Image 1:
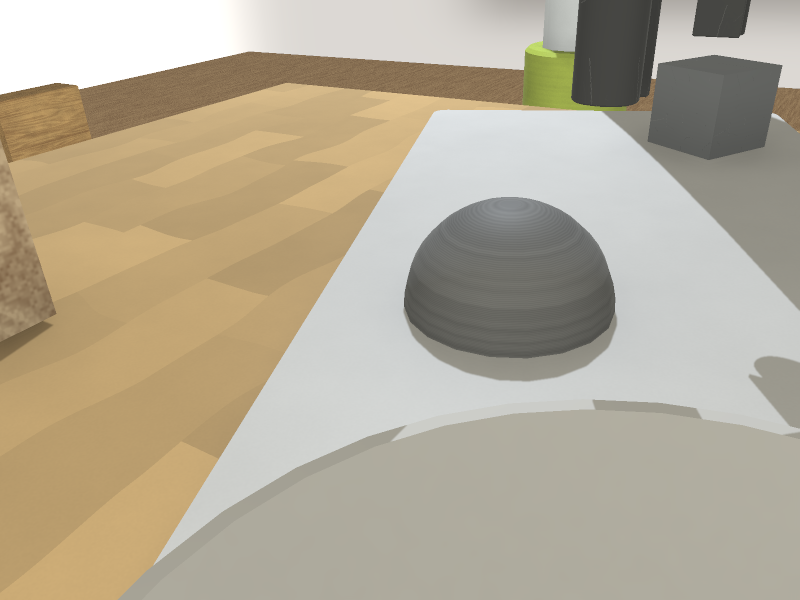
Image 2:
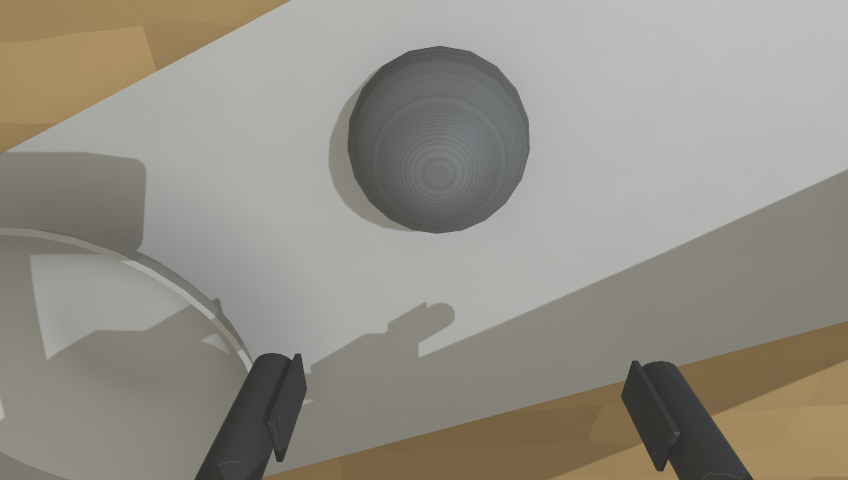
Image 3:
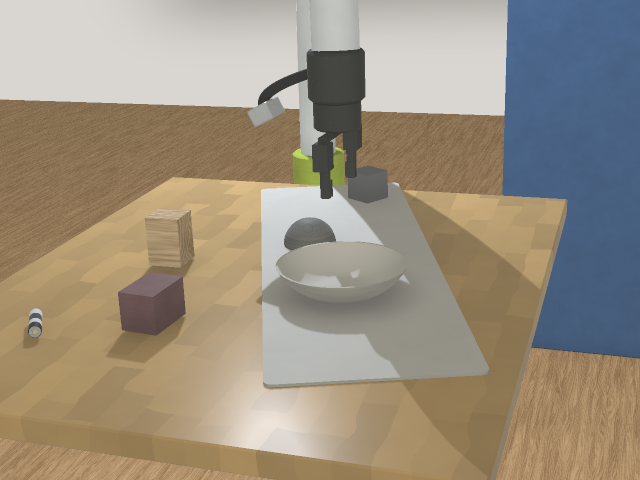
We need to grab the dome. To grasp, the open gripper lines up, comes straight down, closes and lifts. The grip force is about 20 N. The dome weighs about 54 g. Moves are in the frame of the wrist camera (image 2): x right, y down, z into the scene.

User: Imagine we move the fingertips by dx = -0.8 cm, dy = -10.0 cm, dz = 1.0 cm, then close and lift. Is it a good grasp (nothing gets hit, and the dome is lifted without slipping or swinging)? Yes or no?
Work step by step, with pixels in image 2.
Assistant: Open fingertips: (287, 26) and (583, 29)
Their height above the table: 2.4 cm
Way in: clear.
Between the pads: nothing. They close 0.9 cm to the side of it.
Answer: No

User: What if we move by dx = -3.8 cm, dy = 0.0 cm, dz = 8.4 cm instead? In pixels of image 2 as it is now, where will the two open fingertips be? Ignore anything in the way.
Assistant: (273, 316) and (459, 320)

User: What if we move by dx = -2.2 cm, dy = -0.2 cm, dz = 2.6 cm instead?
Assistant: (260, 339) and (522, 345)

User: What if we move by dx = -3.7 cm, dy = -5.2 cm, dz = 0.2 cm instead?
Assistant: (175, 183) and (489, 188)

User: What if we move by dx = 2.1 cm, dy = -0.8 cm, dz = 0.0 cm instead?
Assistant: (380, 342) and (702, 349)
